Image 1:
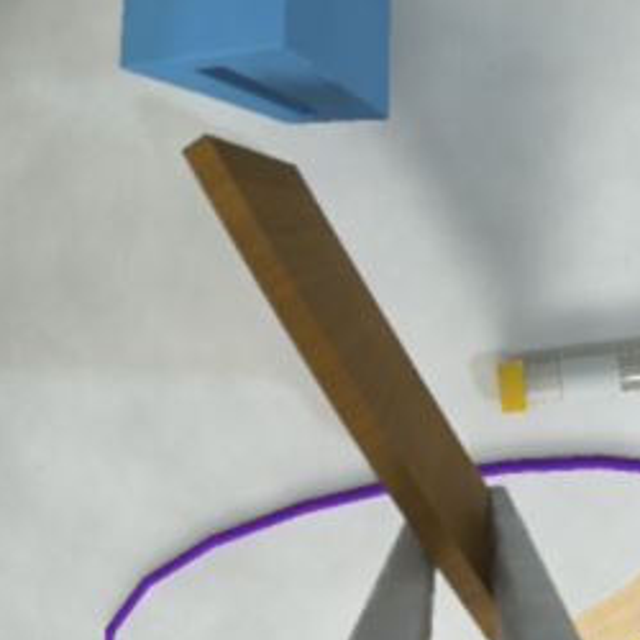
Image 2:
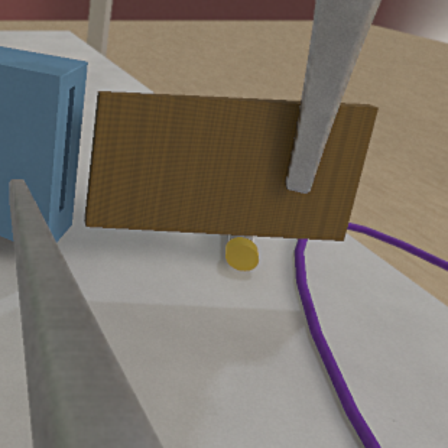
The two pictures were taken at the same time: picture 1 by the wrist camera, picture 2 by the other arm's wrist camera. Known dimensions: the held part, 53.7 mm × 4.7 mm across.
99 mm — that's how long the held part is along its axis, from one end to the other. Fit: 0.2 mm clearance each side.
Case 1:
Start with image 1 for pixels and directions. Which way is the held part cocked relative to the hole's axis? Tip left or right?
left
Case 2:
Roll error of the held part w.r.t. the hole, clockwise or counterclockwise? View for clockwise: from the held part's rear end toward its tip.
clockwise
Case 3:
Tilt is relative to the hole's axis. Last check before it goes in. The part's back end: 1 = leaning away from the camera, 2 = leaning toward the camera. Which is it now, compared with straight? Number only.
2
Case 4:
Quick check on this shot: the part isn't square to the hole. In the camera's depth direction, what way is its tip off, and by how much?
Away from the camera, 11°
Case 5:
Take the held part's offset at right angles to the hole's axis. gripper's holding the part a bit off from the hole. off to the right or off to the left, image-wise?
to the left
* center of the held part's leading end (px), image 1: [249, 158]
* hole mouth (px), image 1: [270, 95]
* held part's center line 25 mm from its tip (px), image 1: [316, 272]
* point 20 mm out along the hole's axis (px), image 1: [270, 201]
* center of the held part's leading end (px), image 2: [91, 160]
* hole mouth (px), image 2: [66, 151]
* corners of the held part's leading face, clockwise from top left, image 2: [97, 90], [99, 93], [85, 227], [83, 221]
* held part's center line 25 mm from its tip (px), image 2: [157, 164]
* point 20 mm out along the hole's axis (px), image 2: [115, 165]
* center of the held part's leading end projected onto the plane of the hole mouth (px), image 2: [63, 152]
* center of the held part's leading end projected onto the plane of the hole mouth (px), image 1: [249, 96]
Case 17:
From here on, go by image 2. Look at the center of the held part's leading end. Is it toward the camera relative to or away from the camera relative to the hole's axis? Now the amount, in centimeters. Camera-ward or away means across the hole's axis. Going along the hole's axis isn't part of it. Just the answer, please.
toward, 0.37 cm
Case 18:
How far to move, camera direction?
3.7 mm away from the camera.
